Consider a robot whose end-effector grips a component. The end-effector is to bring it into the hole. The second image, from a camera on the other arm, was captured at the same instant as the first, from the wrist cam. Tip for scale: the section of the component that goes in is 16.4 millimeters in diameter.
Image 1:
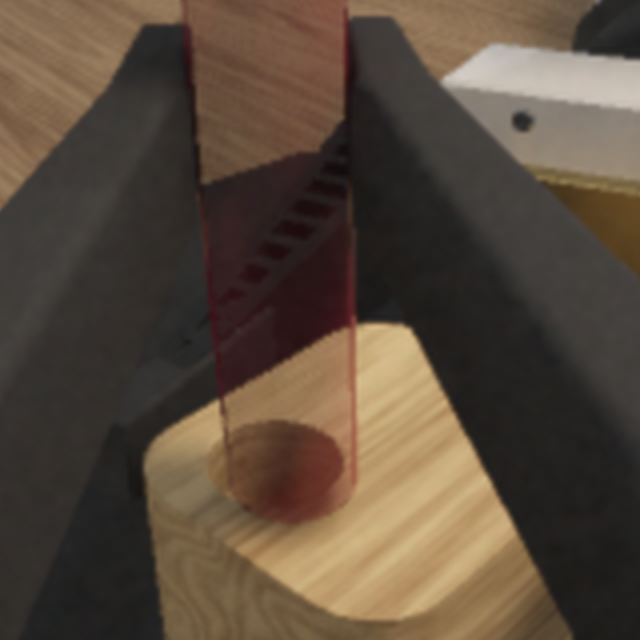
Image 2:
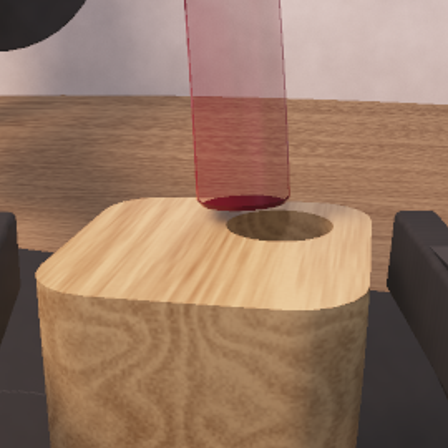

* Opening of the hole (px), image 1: (274, 462)
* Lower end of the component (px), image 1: (293, 481)
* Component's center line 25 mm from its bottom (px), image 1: (284, 340)
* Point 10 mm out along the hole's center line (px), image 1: (272, 406)
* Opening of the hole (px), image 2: (279, 224)
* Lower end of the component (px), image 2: (243, 202)
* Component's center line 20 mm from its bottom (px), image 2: (237, 87)
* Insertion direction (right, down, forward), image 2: [0.06, 0.96, 0.29]
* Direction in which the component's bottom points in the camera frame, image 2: [0.08, 0.98, 0.20]
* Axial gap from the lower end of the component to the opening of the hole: 2.7 mm
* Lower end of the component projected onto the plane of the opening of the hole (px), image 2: (243, 217)
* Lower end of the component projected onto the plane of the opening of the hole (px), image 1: (293, 496)

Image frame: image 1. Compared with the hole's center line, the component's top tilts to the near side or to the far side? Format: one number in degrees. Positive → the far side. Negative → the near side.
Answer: -5

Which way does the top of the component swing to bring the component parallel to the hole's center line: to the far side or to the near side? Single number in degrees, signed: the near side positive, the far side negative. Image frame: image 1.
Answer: -5

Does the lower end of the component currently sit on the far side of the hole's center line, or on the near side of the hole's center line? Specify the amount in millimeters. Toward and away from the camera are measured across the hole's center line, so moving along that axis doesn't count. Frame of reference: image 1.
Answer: 7.1 mm to the near side

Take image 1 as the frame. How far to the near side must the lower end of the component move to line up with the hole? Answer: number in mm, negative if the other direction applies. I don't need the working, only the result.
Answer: -7.1
